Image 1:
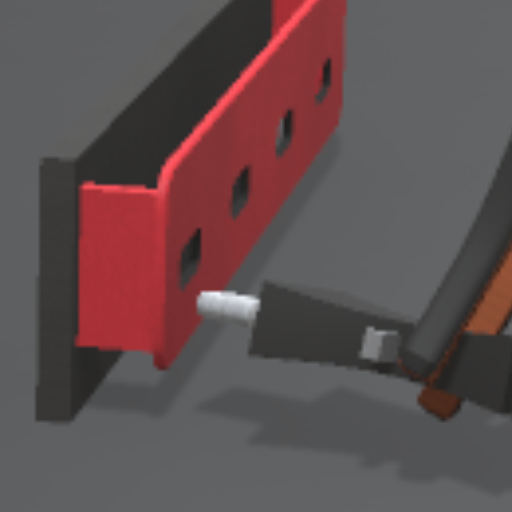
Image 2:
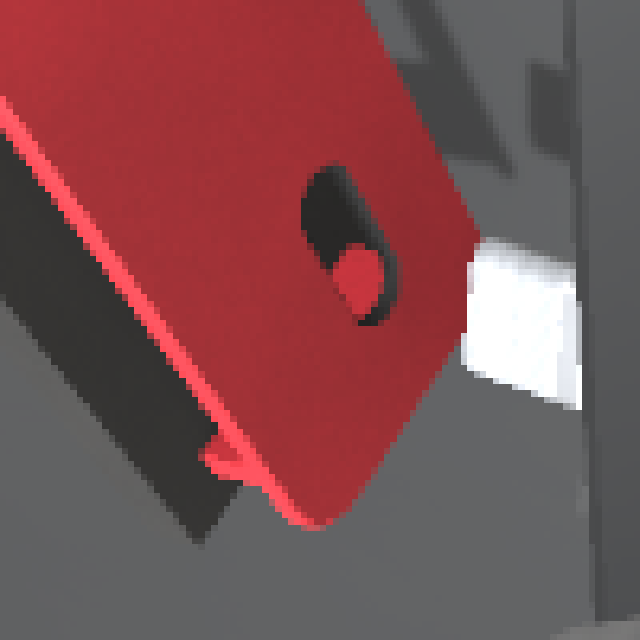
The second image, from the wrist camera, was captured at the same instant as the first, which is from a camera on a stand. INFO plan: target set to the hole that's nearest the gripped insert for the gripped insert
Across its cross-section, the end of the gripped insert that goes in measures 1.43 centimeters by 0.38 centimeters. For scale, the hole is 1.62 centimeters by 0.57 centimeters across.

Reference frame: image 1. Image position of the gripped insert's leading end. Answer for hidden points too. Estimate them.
(217, 304)
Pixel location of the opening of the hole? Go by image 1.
(190, 259)
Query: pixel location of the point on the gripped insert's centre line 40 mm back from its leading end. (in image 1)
(467, 361)
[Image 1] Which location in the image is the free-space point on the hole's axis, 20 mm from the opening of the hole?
(322, 270)
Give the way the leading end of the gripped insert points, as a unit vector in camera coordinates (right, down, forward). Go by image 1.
[-0.87, -0.16, 0.47]
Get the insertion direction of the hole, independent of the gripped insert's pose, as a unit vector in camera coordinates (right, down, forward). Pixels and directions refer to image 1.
[-0.98, -0.06, 0.21]
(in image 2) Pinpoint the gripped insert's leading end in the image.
(477, 302)
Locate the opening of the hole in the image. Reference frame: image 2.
(352, 247)
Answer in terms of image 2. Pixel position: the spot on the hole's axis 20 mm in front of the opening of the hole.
(558, 291)
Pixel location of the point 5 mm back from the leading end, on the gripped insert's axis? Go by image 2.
(530, 321)
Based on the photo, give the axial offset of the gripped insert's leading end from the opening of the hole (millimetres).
6.1 mm
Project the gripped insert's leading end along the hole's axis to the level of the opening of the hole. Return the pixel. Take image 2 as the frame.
(418, 289)
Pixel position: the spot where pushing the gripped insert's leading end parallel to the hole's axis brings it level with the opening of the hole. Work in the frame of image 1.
(176, 301)
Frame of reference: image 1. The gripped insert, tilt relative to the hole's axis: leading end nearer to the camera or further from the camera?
further
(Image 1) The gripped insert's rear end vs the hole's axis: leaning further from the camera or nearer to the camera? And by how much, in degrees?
nearer, 16°
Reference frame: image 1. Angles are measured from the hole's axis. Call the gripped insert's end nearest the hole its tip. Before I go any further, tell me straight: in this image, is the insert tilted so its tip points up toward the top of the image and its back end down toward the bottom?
Yes
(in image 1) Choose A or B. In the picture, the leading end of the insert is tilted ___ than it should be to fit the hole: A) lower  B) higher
B
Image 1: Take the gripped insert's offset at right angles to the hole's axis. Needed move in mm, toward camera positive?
-8.5 mm
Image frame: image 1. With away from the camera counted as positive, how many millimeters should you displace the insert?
8.5 mm
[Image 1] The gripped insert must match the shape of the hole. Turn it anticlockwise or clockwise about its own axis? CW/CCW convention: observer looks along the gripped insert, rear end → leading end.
anticlockwise
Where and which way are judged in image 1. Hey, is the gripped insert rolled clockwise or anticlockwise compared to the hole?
clockwise
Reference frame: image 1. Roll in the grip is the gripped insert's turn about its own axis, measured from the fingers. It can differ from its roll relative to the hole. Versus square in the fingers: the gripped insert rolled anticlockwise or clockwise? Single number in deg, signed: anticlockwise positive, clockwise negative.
13
